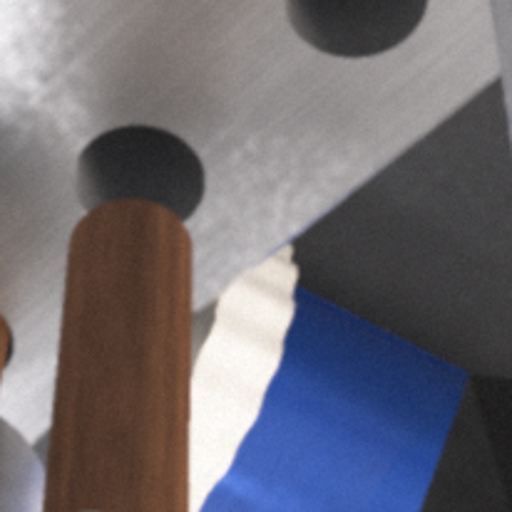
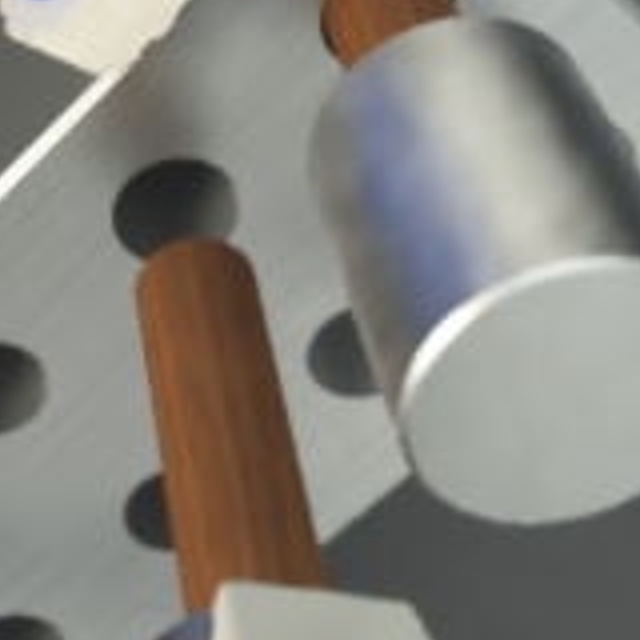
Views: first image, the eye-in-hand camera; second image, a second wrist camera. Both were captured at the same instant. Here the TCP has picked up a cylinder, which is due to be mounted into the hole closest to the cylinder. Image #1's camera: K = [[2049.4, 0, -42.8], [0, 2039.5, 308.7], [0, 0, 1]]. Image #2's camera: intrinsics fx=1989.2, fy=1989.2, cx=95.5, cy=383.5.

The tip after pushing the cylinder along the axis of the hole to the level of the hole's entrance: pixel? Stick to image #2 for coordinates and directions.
(176, 214)
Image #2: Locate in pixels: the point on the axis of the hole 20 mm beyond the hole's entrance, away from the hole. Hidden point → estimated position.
(215, 365)
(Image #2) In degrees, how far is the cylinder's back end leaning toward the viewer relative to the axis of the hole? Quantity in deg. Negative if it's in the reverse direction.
-0.8
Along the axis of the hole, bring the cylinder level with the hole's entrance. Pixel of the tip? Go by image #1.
(138, 179)
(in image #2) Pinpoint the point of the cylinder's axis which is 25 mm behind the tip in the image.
(239, 511)
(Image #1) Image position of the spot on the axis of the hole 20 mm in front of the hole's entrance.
(122, 332)
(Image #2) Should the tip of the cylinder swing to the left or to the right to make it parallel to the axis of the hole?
Left
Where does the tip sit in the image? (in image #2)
(195, 287)
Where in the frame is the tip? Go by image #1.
(130, 250)
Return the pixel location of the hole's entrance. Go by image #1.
(139, 181)
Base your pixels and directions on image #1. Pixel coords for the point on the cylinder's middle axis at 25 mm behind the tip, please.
(118, 460)
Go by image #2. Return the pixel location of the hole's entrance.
(176, 212)
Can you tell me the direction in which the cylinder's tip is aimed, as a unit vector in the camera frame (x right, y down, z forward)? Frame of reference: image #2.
[-0.08, -0.65, 0.76]
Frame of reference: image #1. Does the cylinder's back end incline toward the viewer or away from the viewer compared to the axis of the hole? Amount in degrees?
Toward, 1.4°
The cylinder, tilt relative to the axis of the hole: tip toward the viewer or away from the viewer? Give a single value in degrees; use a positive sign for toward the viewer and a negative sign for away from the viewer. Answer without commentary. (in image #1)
-1.4
